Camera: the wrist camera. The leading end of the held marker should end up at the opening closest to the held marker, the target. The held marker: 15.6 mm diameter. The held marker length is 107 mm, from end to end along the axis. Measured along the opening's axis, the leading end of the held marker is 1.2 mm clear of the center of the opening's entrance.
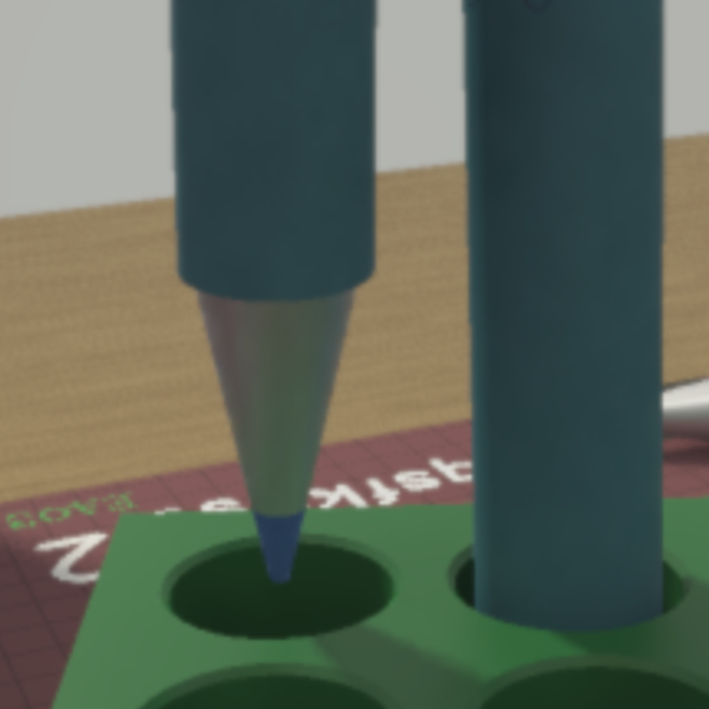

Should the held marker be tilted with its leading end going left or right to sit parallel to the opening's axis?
Right
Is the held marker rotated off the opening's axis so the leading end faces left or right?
Left
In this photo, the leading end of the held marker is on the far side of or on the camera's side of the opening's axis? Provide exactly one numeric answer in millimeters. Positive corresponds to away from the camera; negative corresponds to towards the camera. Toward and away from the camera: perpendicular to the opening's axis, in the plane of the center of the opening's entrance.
-2
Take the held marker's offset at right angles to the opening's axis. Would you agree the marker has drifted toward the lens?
Yes
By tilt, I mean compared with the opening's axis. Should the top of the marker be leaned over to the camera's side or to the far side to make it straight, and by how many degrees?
To the far side, 4 degrees.
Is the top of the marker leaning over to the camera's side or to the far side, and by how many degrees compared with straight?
To the camera's side, 4 degrees.
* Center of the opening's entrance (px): (281, 582)
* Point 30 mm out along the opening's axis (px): (265, 236)
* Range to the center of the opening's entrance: 14.9 cm
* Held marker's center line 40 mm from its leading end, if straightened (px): (257, 102)
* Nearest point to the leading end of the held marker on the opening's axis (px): (281, 569)
